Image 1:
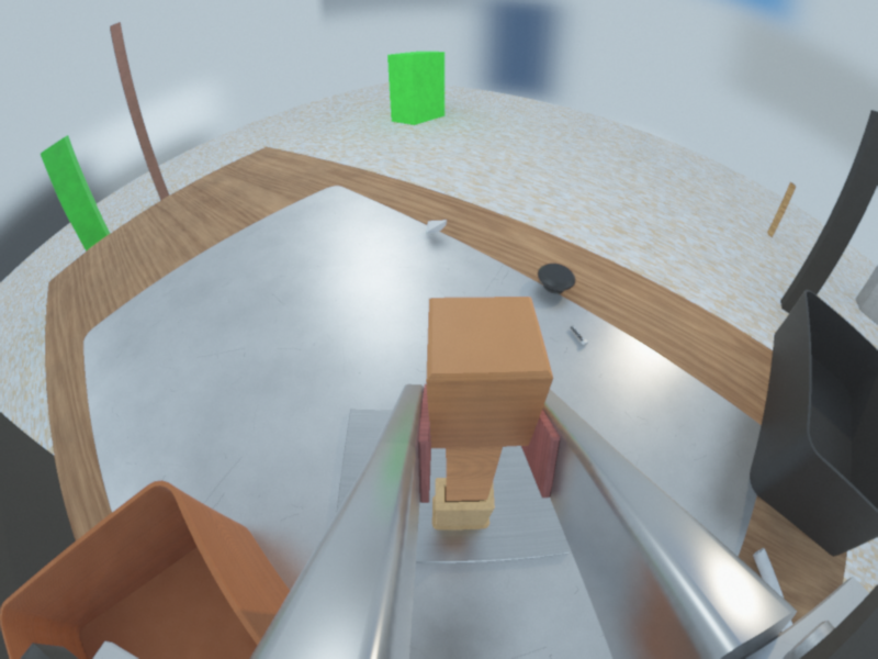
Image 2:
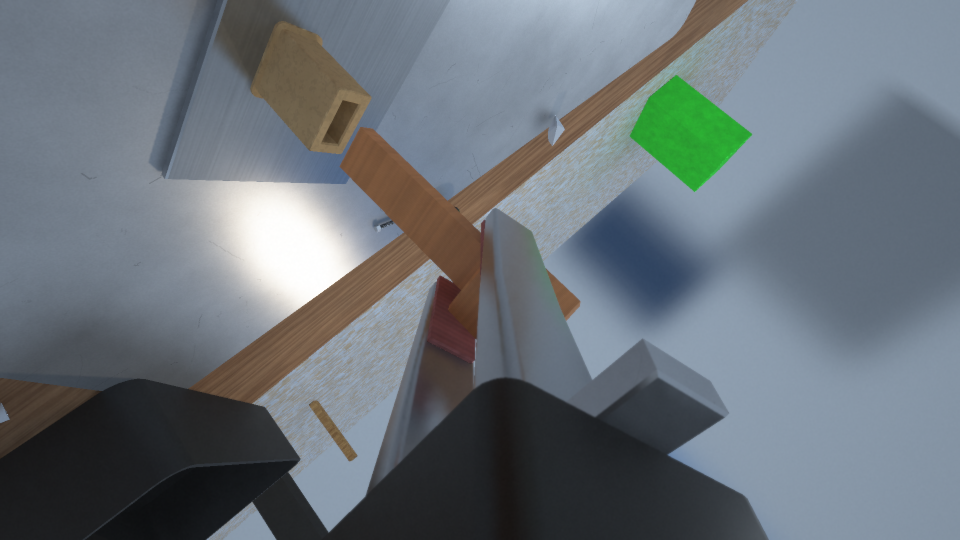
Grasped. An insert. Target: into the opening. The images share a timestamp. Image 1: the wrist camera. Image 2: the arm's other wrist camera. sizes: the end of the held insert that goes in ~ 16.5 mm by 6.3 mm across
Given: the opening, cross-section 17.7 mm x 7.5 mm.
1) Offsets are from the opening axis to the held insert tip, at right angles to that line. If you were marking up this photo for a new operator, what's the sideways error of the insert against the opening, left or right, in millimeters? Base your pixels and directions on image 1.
Right, 0.8 mm

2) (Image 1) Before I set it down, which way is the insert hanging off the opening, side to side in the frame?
Right

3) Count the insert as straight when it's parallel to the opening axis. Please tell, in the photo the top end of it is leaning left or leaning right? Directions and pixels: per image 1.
left

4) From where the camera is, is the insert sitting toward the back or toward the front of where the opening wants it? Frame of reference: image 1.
front

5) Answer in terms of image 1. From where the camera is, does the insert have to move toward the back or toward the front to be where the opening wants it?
back

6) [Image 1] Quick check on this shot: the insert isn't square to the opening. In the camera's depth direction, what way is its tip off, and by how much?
Toward the camera, 3.1°
